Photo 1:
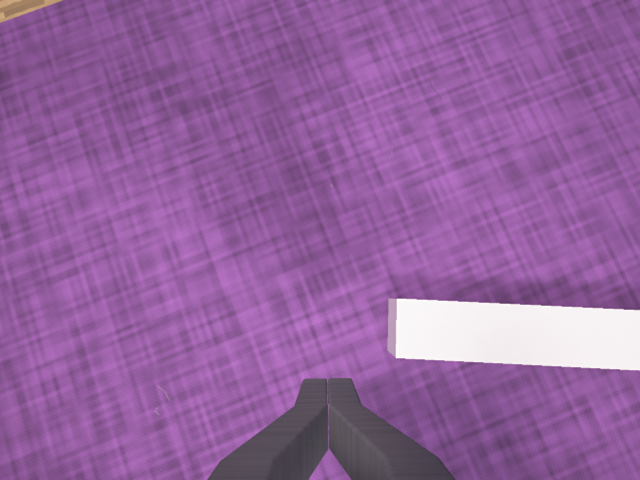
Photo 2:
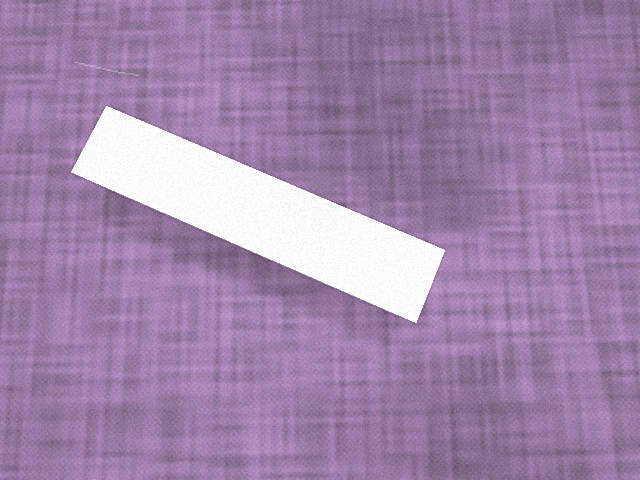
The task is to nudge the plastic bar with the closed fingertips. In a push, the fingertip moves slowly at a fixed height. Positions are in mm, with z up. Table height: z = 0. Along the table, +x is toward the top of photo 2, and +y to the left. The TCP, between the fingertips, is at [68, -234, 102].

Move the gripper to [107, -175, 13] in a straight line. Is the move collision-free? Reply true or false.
true
